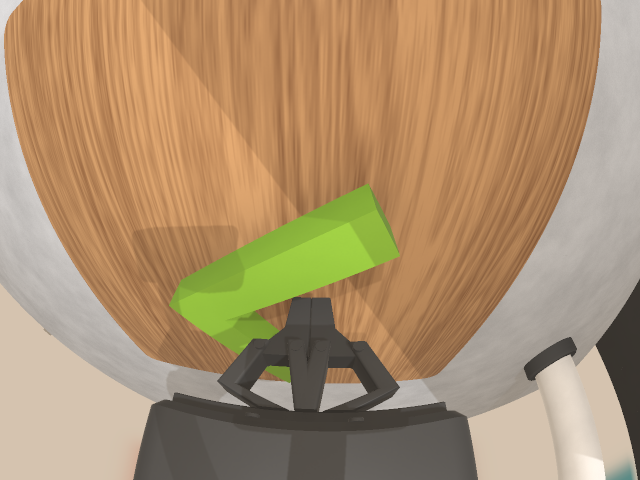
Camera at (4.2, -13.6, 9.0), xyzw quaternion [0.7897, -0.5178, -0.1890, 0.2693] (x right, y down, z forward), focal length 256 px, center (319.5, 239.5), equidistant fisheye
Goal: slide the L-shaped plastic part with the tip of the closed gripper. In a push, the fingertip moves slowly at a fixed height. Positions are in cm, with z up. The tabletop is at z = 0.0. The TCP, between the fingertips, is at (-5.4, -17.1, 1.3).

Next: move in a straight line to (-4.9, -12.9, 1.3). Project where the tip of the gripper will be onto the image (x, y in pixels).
(231, 274)

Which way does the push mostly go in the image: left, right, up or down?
left

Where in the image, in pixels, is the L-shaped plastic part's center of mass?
(263, 312)

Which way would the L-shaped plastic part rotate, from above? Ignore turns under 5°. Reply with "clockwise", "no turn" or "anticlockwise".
anticlockwise
